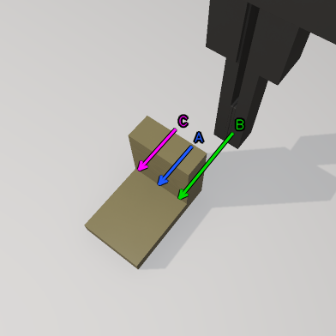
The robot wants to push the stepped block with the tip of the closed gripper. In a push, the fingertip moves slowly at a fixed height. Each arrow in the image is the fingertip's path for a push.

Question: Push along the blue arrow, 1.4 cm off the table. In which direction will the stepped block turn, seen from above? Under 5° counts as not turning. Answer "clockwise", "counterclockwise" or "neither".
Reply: neither
